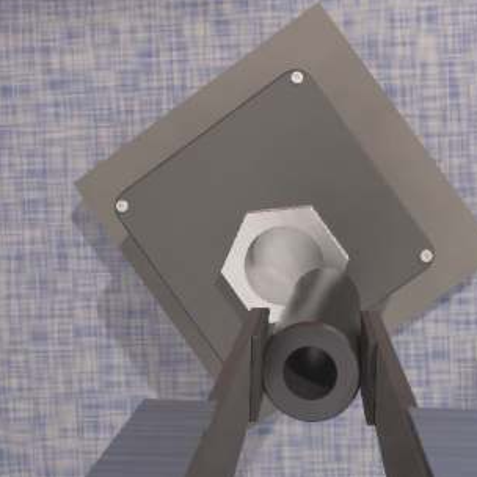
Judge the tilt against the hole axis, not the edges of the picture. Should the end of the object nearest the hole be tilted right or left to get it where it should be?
left

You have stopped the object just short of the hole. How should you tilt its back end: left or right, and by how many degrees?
Right, 3°

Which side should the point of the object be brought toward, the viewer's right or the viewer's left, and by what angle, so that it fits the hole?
The viewer's left, 3°

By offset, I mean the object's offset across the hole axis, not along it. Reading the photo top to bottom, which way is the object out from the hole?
Toward the bottom

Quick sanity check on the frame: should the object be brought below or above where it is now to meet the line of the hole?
Above

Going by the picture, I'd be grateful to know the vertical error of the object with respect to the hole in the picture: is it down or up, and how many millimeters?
Down, 13.0 mm

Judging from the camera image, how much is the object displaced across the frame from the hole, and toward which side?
17.3 mm toward the right

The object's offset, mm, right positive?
17.3 mm
